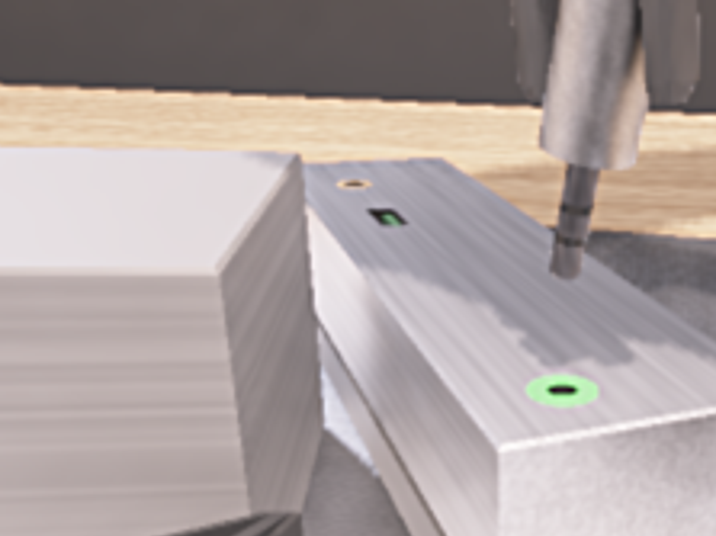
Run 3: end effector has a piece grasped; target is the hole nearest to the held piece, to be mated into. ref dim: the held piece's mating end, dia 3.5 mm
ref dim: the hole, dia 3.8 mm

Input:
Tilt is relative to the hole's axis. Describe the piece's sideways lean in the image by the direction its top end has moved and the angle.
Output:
Right, 8.5°
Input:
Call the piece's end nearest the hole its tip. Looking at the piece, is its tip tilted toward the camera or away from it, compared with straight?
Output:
away
